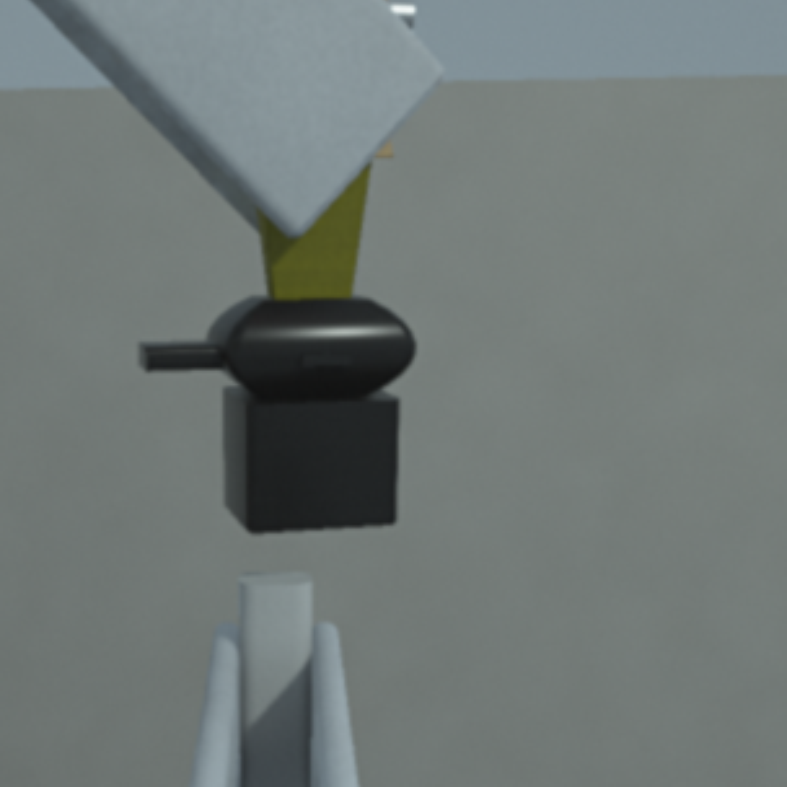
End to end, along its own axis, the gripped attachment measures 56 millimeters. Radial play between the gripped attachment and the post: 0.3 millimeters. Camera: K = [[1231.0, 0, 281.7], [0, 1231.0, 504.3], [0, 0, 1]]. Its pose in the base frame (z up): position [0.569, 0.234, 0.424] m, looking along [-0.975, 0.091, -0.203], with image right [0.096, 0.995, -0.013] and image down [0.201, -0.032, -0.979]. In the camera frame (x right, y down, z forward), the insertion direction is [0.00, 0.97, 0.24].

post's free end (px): (275, 578)
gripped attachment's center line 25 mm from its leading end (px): (309, 274)
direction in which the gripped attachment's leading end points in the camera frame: [0.00, 0.97, 0.24]
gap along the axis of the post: 6.8 mm
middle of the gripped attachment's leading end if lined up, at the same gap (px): (275, 516)
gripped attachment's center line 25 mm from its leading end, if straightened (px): (309, 274)
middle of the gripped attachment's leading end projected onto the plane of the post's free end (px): (307, 577)

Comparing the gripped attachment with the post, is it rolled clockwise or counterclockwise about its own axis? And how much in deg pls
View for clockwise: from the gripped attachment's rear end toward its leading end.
counterclockwise, 14.3°

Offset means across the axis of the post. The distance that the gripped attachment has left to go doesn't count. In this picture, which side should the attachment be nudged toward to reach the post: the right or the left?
It should be nudged toward the left.

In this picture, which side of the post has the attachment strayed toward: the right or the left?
It has strayed toward the right.

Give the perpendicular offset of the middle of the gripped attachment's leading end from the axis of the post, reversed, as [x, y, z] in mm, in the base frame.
[-0.1, -3.4, 0.0]

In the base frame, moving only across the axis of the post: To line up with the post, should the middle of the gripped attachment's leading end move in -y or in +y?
-y

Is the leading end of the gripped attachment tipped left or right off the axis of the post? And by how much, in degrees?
left, 0.1°

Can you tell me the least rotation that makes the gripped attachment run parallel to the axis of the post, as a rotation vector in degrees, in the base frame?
[0, 0, 0]
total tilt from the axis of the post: 0.1°
